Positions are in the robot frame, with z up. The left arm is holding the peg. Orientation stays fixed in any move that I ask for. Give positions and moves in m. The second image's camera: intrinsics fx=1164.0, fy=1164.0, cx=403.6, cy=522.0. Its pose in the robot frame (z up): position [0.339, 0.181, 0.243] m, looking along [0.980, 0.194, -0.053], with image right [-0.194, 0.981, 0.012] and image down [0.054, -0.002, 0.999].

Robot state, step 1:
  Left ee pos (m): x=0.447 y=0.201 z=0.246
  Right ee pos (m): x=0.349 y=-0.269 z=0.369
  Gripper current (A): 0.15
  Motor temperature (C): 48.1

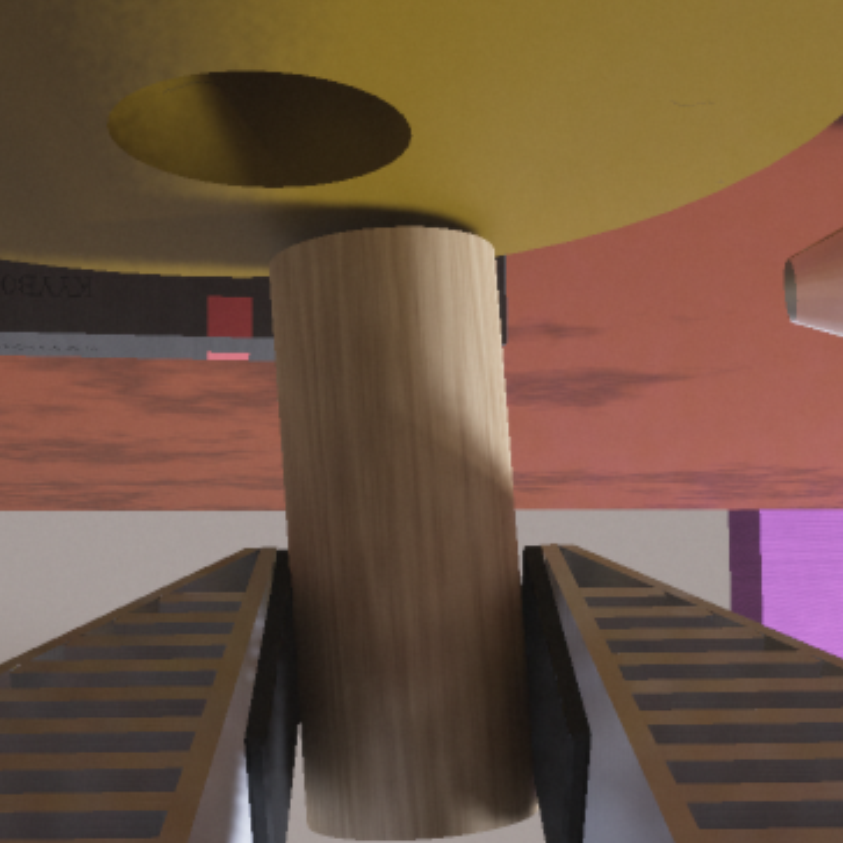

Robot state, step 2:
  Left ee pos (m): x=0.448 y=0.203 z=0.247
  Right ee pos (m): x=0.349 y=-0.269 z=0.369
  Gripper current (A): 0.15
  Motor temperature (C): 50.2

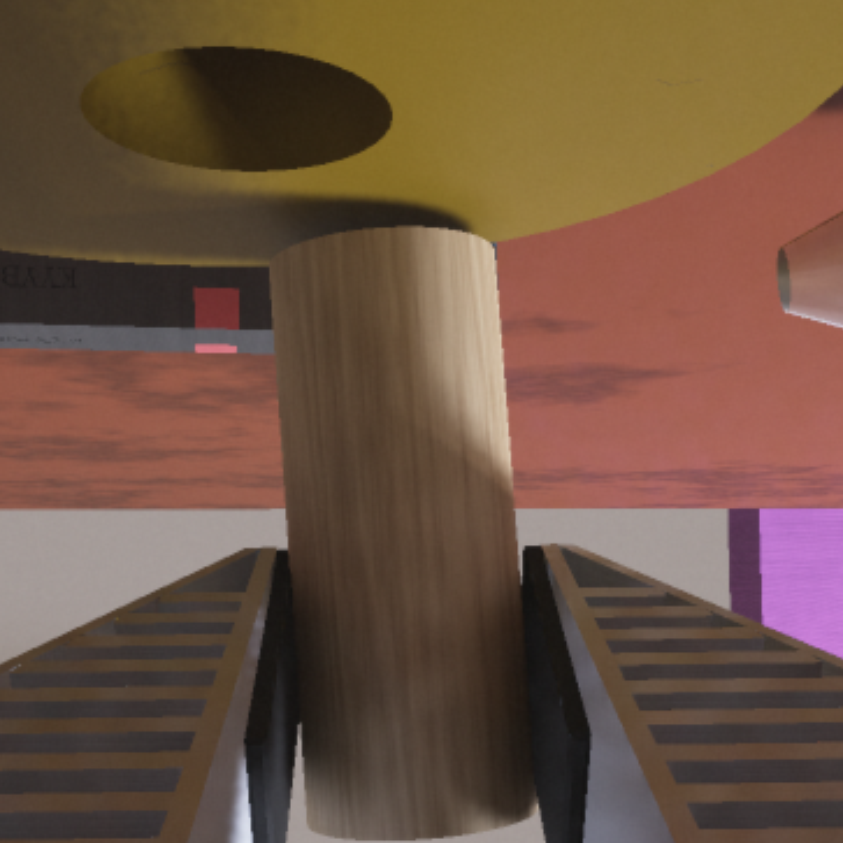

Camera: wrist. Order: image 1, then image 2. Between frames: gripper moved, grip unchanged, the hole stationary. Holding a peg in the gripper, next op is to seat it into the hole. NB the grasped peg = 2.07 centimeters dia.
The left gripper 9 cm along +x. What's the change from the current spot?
x=0.090 y=0.000 z=0.000
